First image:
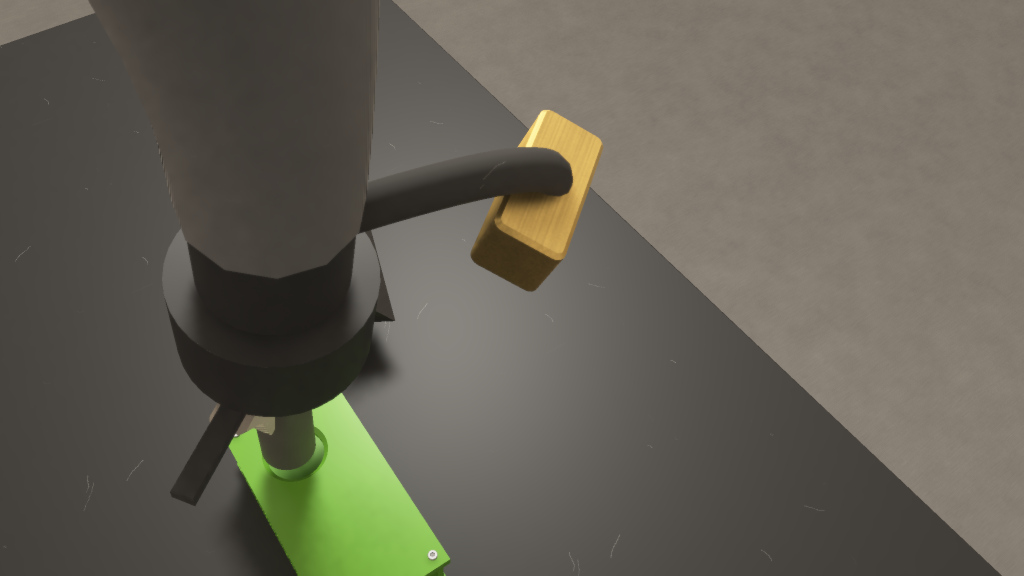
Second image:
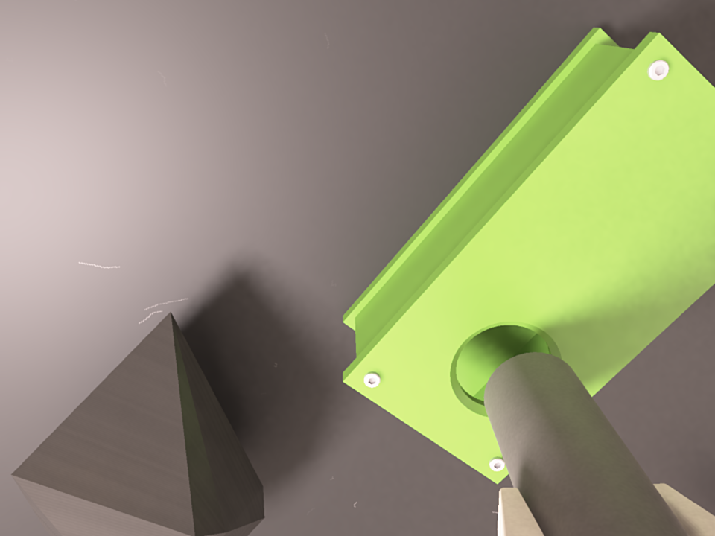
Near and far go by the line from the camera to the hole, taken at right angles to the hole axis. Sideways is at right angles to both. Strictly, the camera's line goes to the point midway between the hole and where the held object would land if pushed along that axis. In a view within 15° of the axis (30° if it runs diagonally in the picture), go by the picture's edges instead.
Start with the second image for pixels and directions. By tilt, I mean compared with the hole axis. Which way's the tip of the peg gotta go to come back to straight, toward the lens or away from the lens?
Toward

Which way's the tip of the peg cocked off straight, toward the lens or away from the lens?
Away

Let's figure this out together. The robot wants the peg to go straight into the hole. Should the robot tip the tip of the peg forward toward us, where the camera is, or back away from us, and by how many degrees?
Forward toward us, 5 degrees.

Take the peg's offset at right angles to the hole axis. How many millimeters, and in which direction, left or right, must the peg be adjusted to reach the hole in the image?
3.4 mm, left

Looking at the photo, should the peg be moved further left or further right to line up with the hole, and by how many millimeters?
Further left, 3.4 mm

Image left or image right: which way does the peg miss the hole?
Image right
